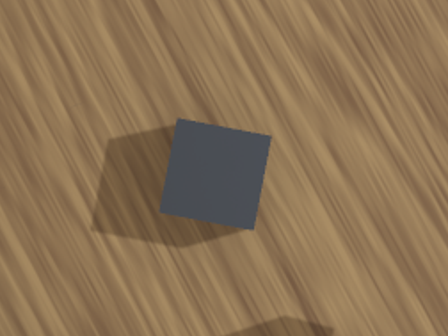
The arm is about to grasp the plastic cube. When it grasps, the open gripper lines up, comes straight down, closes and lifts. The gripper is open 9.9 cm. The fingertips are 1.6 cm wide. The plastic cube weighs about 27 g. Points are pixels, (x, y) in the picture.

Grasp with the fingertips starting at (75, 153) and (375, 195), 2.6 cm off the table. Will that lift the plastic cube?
Yes.
